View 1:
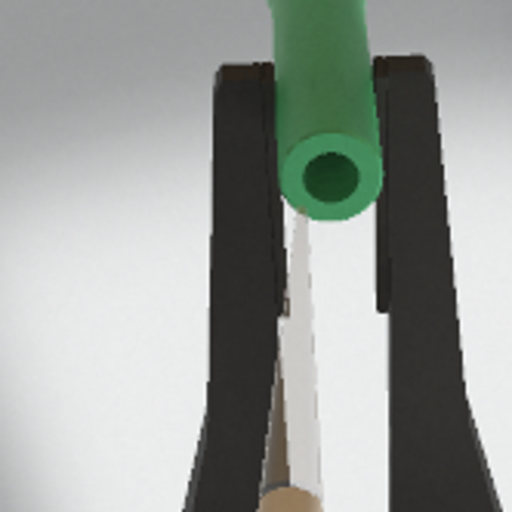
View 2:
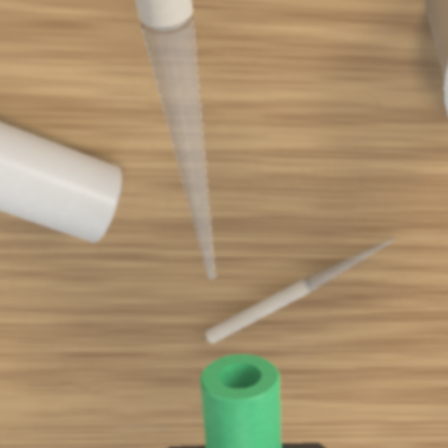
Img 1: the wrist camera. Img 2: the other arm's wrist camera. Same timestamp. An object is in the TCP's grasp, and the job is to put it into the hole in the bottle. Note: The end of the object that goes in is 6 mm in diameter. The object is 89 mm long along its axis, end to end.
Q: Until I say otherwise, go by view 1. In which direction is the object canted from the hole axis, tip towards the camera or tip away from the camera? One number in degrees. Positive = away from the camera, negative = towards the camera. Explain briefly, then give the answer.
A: Tip at (301, 210)
30 mm back along its center line: (293, 426)
If it were straight, that would be at (311, 381)
The difference has a component of 48.3 px away from the camera
At about 8.36 px/mm, that's 48.3 / 8.36 = 5.8 mm
Its tail end leans asin(5.8 / 30) = 11° that way, so its tip points towards the camera
Answer: -11
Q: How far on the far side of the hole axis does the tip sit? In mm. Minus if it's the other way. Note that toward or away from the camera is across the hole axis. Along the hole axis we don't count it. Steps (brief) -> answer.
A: View 1: tip at (301, 210), hole at (331, 178)
View 2: tip at (211, 276), hole at (239, 375)
Let g be the gap along the axis, d the offset away from view 1's camera, and s the offset to the right in view 1
s ≈ -3.5 mm
In view 1 it looks 3.1 mm out along the axis: 0.51 g + 0.86 d + 0.01 s = 3.1
In view 2 it looks 14.5 mm out along the axis: 0.8 g - 0.6 d - 0.01 s = 14.5
Solving: g = 14.4 mm, d = -4.9 mm
Answer: -4.9
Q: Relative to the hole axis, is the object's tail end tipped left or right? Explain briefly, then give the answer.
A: Tip at (301, 210)
30 mm back along its center line: (293, 426)
If it were straight, that would be at (311, 381)
The difference has a component of 20.9 px left
At about 10.36 px/mm, that's 20.9 / 10.36 = 2.0 mm
Its tail end leans asin(2.0 / 30) = 4° that way, so its tip points right
Answer: Left
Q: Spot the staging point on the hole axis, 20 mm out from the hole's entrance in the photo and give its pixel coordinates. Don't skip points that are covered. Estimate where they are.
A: (338, 277)
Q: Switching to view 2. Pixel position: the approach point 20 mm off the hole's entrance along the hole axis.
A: (233, 258)
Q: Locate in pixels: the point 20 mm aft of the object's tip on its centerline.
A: (191, 160)
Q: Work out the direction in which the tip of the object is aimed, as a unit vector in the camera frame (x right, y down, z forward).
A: [0.09, 0.66, 0.75]
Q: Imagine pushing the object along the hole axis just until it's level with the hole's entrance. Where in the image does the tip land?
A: (217, 357)
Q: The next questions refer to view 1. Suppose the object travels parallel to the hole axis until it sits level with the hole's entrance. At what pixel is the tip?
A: (298, 141)
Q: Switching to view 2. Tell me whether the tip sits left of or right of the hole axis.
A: Left
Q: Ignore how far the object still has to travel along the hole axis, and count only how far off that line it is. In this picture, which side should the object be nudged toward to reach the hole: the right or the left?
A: It should be nudged toward the right.
